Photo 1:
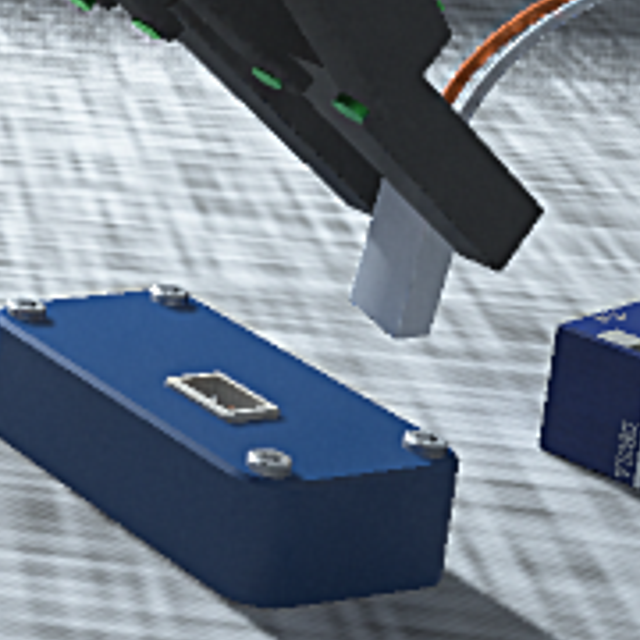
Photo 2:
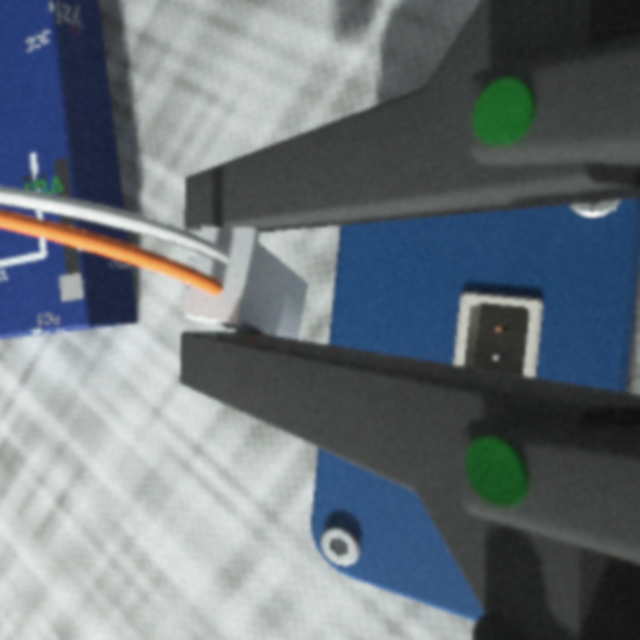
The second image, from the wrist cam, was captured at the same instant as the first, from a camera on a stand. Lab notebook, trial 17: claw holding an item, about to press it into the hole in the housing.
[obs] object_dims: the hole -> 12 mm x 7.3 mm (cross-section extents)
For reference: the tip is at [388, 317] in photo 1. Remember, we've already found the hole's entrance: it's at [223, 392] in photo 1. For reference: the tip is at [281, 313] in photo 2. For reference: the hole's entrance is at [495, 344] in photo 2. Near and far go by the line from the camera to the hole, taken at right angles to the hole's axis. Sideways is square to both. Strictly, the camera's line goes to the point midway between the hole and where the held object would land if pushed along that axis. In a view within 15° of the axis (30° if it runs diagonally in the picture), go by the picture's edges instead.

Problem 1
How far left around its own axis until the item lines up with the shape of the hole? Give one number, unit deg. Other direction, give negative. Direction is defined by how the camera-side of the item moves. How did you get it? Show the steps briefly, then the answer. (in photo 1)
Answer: Across its tip, its midline runs from [369, 320] to [406, 315]
Matched to the hole, that would run from [370, 320] to [406, 315]
So it's rolled about 1° left
Answer: -1
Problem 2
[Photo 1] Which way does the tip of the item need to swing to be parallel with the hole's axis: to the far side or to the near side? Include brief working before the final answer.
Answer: If it were straight, the item would be seen about 71° from end-on
It's seen about 61° from end-on
Its tail end leans 71 - 61 = 10° to the near side, so its tip points to the far side
Answer: near side
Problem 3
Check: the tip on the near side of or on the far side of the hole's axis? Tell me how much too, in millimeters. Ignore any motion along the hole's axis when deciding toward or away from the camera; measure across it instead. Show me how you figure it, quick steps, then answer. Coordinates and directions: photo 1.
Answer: Tip at [388, 317], hole at [223, 392]
Gap along the axis ≈ 9.8 mm
Pushed straight in, it lands at [379, 378]
Its miss has a component of 41.9 px to the far side
Scale that way ≈ 2.37 px/mm
Offset = 41.9 / 2.37 = 17.7 mm
Answer: 17.7 mm to the far side
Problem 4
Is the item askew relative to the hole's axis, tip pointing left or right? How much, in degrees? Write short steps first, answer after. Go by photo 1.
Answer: Tip at [388, 317]
10 mm back along its center line: [404, 261]
If it were straight, that would be at [397, 255]
The difference has a component of 8.0 px right
At about 7.2 px/mm, that's 8.0 / 7.2 = 1.1 mm
Its tail end leans asin(1.1 / 10) = 6° that way, so its tip points left
Answer: 6 degrees left
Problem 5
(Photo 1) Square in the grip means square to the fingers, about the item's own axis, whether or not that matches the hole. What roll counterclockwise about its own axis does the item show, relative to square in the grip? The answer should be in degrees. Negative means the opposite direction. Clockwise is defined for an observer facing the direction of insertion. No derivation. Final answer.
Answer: -6
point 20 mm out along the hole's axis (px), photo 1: [239, 265]
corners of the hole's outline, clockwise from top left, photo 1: [177, 379], [217, 374], [269, 406], [228, 411]
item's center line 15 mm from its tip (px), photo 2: [252, 294]
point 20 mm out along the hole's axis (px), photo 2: [475, 351]
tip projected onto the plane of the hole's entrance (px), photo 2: [301, 312]
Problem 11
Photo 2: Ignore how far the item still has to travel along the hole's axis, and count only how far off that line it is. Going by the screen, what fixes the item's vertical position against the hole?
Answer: Bring it lower
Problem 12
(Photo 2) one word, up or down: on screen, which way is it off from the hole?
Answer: up
